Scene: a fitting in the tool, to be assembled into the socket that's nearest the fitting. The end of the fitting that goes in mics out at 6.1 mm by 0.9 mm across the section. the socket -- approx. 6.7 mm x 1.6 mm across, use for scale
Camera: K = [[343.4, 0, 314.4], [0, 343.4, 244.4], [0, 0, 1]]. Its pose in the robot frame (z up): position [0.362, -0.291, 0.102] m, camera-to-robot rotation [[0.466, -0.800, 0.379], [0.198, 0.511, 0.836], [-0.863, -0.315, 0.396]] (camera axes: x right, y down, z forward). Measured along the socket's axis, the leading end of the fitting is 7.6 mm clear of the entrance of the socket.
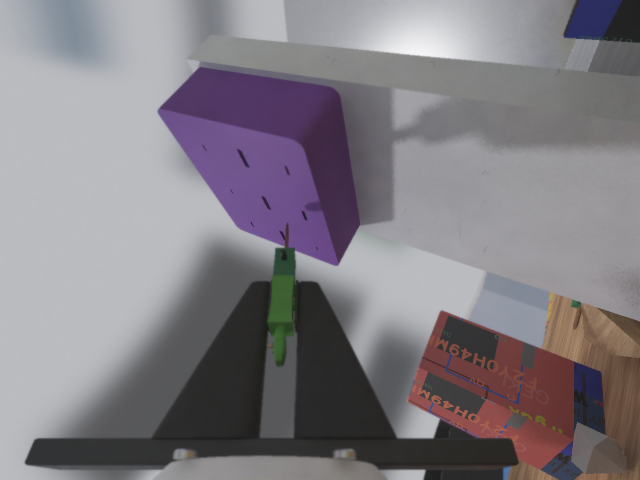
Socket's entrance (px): (304, 215)
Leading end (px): (287, 225)
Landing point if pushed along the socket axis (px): (296, 210)

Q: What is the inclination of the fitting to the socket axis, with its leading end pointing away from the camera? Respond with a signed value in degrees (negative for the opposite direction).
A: 21

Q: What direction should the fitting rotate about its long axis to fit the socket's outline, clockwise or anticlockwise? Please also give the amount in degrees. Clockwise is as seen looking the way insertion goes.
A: Can't tell exactly from this view: probably between 3° clockwise and 28° anticlockwise. I'd look again from closer, or from another side.

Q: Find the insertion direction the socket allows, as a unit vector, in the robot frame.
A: [1.00, 0.00, 0.00]

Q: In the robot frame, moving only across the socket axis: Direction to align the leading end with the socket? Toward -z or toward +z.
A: -z

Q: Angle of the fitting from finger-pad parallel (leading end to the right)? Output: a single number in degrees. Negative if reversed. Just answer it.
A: 0

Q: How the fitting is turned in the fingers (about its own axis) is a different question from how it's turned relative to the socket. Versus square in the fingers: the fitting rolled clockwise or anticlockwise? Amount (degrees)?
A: Unclear from this view: somewhere between 4° clockwise and 27° anticlockwise. I'd look again from closer, or from another side.

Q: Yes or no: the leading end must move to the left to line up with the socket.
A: No

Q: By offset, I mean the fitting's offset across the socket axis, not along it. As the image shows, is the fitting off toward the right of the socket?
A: No

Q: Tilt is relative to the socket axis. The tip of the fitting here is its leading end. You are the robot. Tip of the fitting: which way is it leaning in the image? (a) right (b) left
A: b

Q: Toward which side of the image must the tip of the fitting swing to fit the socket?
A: Right

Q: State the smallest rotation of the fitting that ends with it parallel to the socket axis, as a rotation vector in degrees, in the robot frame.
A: [0, 29, -6]

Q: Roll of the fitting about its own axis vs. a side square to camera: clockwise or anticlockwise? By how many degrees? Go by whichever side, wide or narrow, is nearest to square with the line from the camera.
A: Unclear from this view: probably between 16° clockwise and 15° anticlockwise. A closer look or another angle would help.
